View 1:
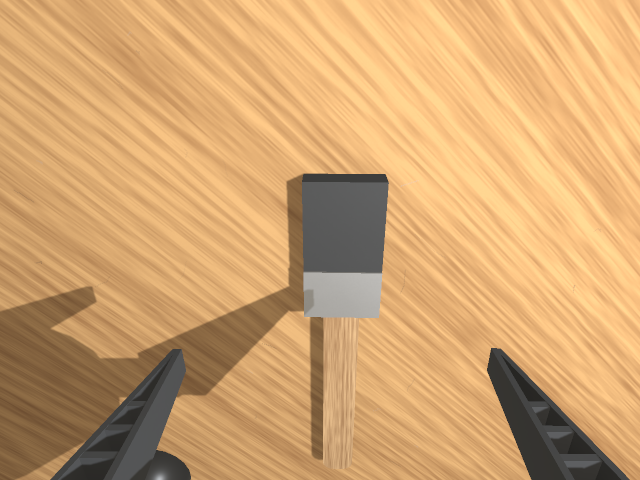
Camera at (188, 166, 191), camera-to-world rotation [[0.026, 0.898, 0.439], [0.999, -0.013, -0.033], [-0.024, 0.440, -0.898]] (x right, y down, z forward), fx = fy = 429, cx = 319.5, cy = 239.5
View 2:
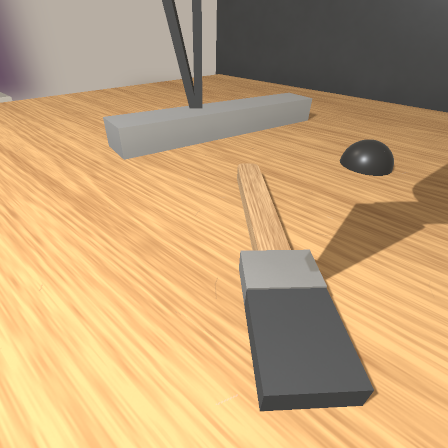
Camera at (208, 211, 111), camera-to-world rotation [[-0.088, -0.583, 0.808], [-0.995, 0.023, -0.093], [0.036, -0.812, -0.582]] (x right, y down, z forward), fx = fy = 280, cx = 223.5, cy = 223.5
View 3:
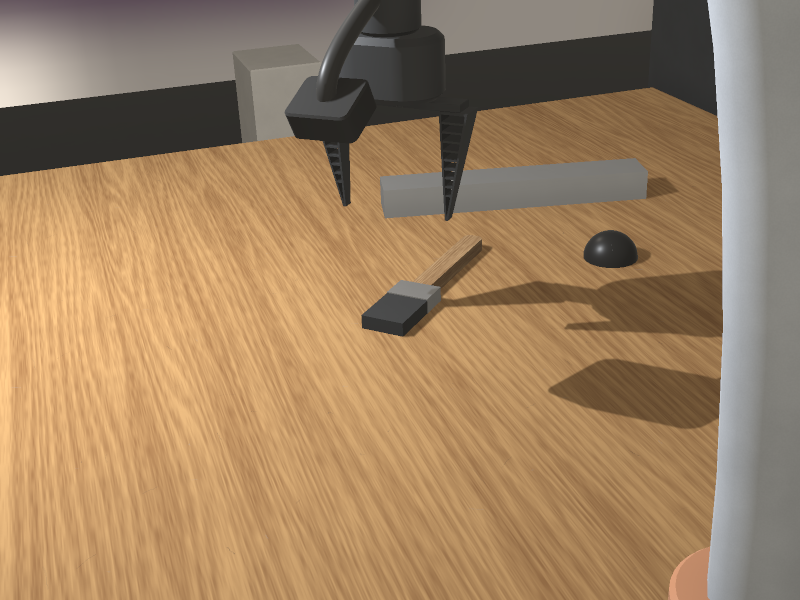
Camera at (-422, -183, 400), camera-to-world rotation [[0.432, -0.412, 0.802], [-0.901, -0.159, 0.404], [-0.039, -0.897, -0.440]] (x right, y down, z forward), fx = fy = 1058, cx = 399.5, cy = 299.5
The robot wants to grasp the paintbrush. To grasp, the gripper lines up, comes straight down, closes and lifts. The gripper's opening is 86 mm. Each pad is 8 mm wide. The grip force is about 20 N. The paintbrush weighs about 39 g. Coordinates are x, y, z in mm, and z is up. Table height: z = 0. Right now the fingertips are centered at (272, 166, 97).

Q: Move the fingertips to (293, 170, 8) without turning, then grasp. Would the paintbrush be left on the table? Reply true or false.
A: false

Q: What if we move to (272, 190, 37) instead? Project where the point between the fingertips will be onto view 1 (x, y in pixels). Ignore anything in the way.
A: (391, 258)

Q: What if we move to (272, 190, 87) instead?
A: (413, 337)
